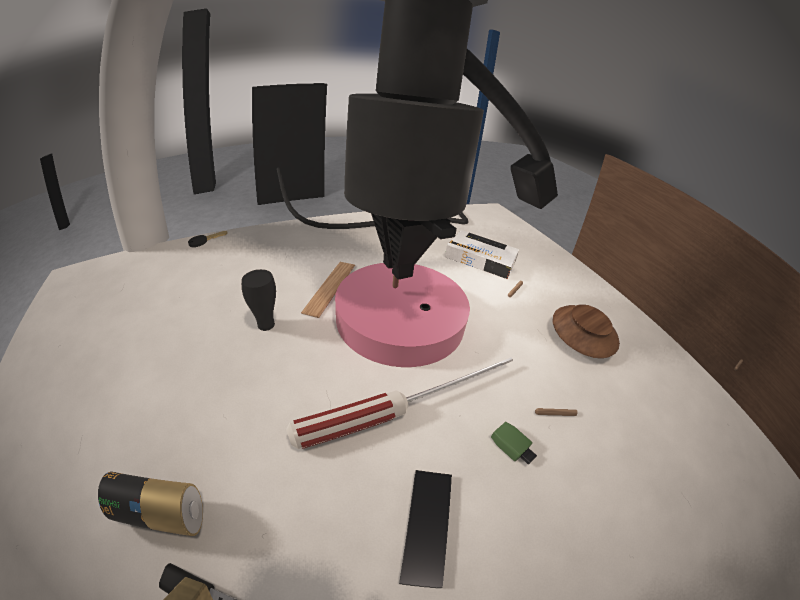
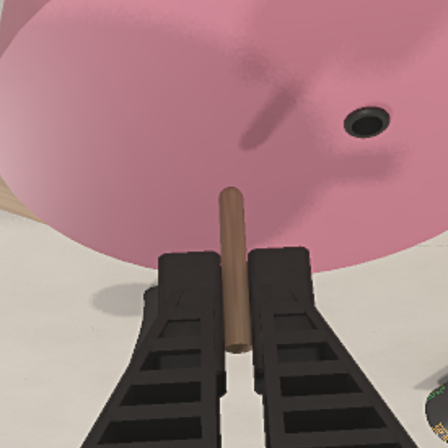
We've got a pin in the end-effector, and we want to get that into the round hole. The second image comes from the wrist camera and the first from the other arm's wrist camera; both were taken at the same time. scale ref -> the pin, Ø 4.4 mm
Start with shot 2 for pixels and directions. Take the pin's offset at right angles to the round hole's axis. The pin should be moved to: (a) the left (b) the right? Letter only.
b
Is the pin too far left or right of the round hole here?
left
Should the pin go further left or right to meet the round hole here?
right
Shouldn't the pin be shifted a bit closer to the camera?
Yes
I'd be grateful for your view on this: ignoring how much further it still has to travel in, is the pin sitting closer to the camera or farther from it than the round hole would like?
farther
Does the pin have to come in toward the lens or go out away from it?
in
